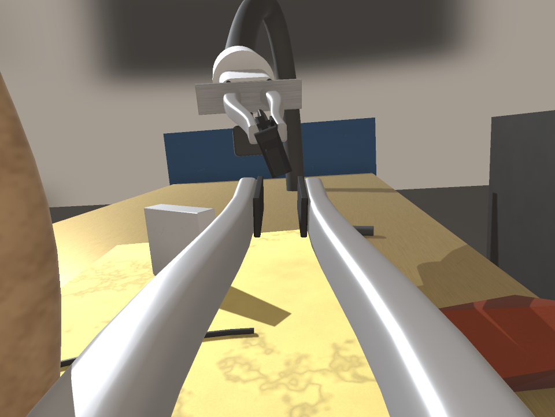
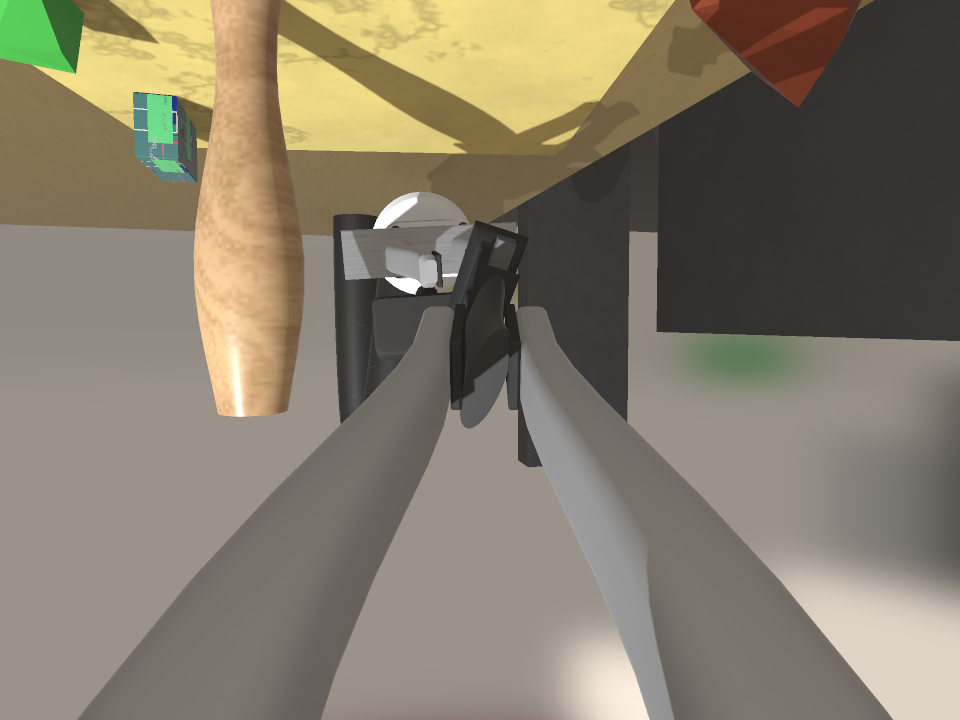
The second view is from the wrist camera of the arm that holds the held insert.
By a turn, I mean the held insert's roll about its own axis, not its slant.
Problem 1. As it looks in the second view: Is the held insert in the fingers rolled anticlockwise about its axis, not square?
No

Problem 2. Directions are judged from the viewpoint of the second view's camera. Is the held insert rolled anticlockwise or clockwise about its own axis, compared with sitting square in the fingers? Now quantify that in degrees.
Clockwise, 18.4 deg
